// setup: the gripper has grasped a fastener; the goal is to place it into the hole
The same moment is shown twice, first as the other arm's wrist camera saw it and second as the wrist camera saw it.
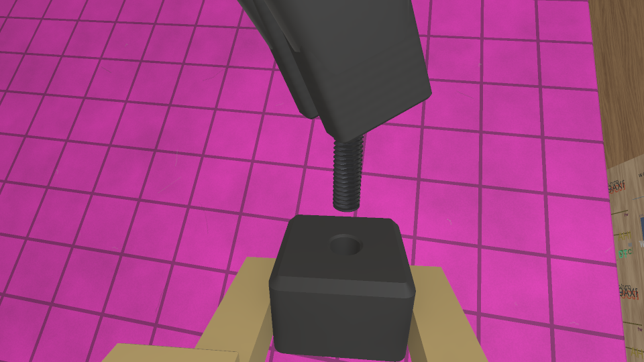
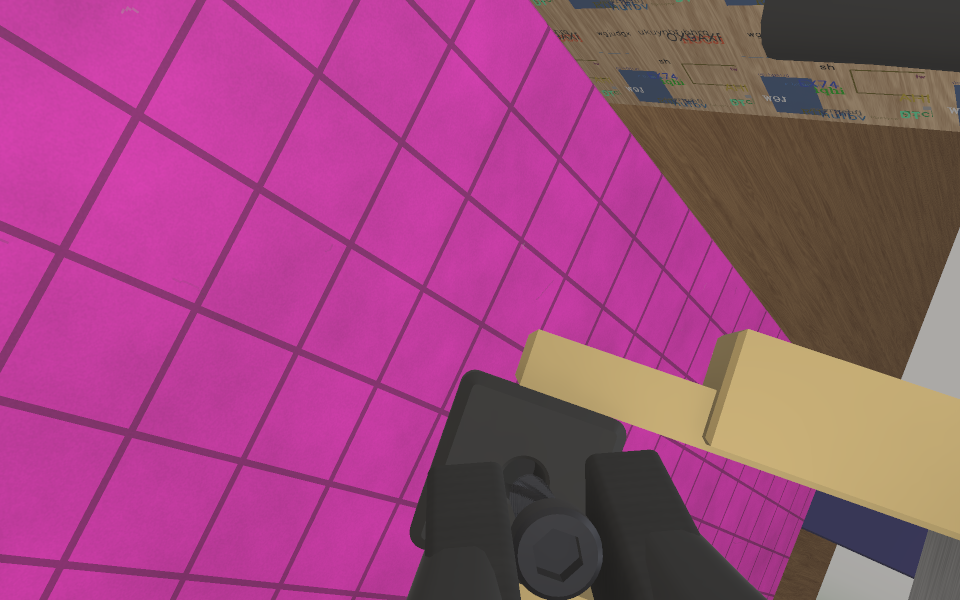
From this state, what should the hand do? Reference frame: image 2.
It's lined up and straight, so slide it straight in.
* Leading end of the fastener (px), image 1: (346, 205)
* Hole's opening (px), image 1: (345, 244)
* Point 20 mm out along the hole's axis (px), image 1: (348, 163)
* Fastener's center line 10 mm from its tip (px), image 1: (347, 162)
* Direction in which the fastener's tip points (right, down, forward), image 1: [0.00, 0.91, 0.41]
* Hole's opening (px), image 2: (523, 482)
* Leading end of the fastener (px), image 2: (529, 495)
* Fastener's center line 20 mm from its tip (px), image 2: (544, 527)
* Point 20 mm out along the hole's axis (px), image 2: (536, 508)
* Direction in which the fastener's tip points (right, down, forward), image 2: [-0.02, 0.08, 1.00]
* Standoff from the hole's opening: 0.0101 m
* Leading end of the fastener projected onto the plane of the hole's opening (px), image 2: (523, 483)
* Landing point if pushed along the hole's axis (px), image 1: (344, 244)
